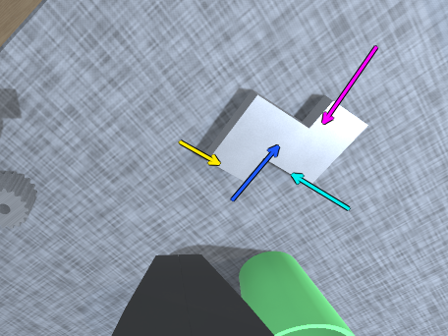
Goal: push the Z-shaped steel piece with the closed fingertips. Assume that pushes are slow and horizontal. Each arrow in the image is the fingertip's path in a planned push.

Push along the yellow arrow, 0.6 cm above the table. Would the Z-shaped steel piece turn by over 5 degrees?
Yes.
